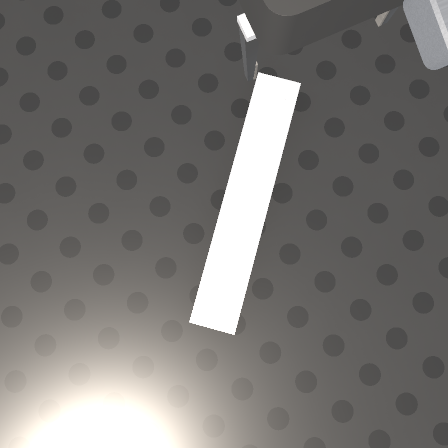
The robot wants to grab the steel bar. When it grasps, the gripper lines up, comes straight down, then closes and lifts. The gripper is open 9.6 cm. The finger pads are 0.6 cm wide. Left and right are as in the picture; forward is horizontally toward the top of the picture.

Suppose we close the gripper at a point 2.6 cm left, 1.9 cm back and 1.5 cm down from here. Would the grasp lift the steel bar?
No
